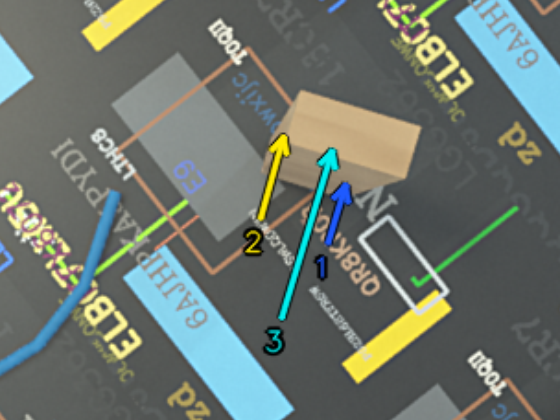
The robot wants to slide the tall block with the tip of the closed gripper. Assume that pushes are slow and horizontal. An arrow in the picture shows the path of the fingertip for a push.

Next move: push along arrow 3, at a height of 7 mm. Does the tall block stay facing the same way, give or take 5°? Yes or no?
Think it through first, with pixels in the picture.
The push goes from [281, 317] to [332, 151].
In the picture, it goes mostly up.
The center of mass is at [325, 154]. Projected to the push's height, it's at [309, 166].
The push's line passes right of the center of mass.
Pushing up, right of the center of mass, turns it counterclockwise.
Answer: No
